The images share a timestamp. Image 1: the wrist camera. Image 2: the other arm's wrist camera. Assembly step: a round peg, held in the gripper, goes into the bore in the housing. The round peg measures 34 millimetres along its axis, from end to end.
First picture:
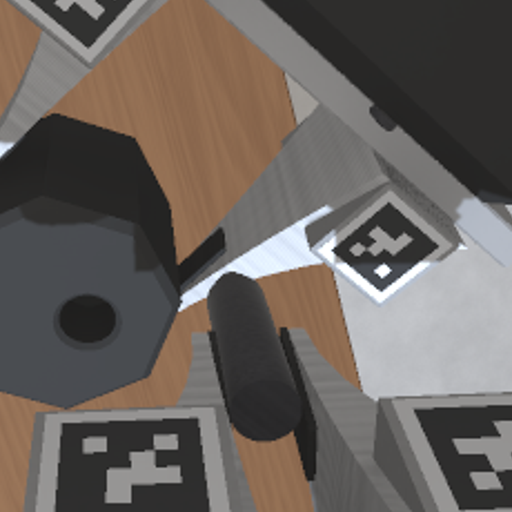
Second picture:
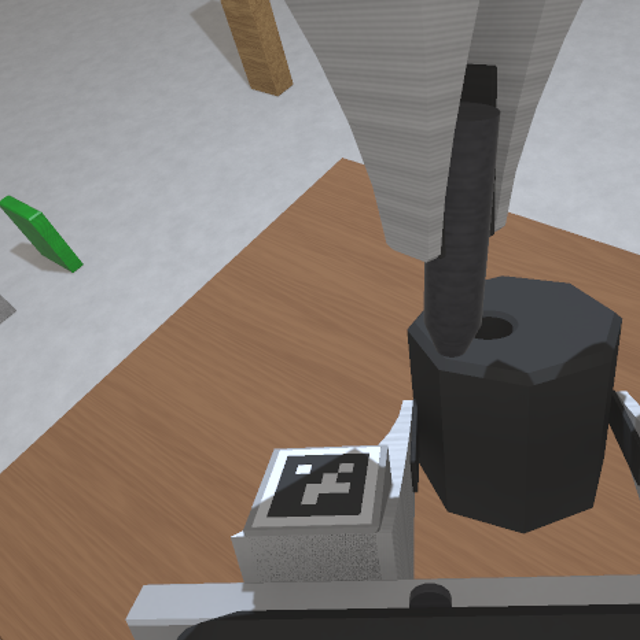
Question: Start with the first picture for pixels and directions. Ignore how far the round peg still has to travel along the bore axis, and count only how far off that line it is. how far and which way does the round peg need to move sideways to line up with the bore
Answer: 23 mm left
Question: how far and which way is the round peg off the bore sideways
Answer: 23 mm right
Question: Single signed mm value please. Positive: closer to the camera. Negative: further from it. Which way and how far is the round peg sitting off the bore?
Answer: 12
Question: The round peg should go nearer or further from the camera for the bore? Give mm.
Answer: Further, 12 mm.
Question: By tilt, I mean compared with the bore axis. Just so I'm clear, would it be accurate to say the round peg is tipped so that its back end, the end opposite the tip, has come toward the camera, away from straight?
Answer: Yes
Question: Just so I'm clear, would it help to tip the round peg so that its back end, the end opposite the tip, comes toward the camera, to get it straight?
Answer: No
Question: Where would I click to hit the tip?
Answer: (231, 286)
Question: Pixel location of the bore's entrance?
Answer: (87, 322)
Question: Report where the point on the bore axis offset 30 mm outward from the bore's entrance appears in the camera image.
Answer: (82, 443)
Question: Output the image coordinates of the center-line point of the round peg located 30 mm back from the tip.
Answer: (260, 391)
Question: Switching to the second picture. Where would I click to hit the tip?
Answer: (451, 347)
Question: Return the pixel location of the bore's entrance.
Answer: (488, 324)
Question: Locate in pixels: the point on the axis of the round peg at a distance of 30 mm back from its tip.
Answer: (461, 148)
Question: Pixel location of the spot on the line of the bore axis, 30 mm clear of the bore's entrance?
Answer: (487, 171)
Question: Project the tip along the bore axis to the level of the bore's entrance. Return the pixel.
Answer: (453, 403)
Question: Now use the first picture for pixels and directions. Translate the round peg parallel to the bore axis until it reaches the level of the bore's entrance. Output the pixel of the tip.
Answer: (224, 251)
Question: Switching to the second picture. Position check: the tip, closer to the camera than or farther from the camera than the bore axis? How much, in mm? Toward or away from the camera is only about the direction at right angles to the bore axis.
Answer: closer, 25 mm
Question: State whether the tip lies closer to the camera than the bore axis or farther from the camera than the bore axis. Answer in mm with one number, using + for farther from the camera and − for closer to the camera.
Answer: -25
